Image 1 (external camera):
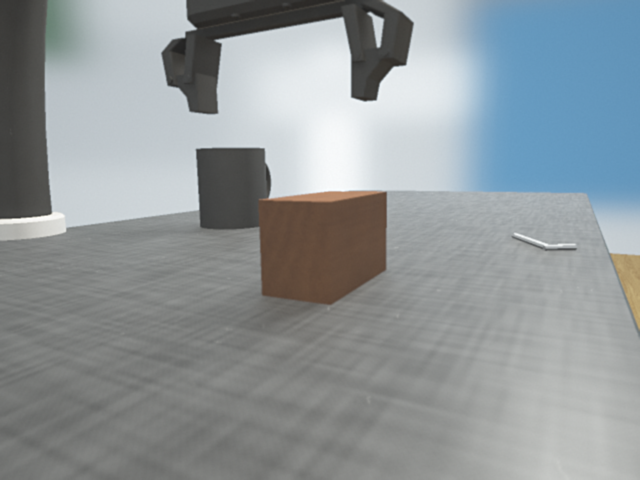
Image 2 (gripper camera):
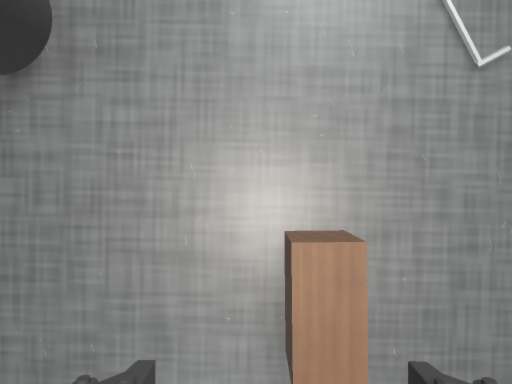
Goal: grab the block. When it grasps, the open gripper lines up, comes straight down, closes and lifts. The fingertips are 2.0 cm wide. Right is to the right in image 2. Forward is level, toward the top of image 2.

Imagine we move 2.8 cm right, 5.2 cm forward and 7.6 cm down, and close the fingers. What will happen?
It's held firmly, and lifts cleanly.
